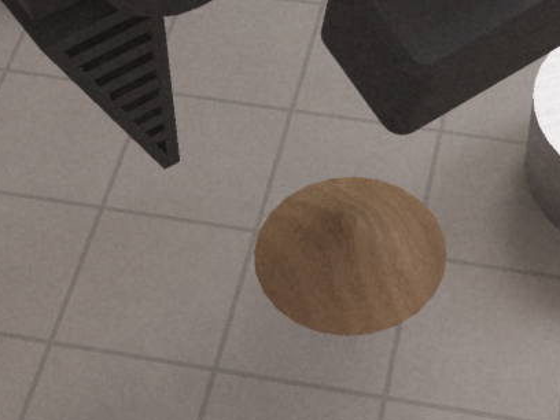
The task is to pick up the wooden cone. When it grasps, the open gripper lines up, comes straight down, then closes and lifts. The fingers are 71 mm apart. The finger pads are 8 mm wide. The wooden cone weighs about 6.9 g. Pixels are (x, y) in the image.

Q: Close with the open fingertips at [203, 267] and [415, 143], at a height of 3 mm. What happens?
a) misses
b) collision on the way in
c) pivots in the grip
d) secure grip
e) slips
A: e
